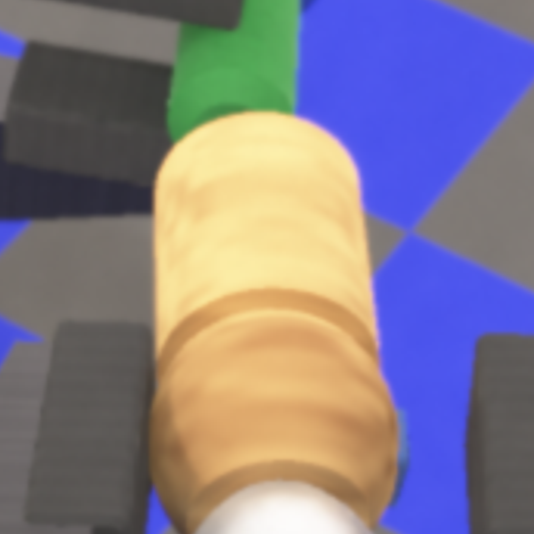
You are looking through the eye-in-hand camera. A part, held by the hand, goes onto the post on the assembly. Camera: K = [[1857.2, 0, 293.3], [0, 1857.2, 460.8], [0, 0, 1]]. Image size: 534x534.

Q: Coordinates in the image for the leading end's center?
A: x=257, y=193

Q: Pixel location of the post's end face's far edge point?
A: x=228, y=169

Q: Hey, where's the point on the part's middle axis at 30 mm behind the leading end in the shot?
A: x=276, y=484

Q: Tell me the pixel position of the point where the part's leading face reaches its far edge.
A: x=250, y=269

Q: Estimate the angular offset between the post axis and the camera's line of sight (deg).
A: 35 degrees

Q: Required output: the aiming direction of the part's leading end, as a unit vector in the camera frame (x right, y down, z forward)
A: [-0.05, -0.73, 0.68]

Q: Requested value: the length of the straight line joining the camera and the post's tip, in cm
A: 15.5 cm

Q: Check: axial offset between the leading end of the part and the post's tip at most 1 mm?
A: No

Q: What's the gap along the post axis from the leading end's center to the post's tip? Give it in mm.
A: 11.4 mm

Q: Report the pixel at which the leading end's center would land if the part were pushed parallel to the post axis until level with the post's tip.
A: x=262, y=109

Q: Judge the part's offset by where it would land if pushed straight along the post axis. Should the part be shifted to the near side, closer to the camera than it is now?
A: No

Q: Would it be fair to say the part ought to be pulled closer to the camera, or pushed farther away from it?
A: pushed

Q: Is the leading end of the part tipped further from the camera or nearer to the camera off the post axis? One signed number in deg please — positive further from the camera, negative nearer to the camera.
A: -3

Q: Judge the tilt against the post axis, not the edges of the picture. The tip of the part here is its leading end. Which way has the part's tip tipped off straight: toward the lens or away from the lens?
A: Toward the lens, by 3°.
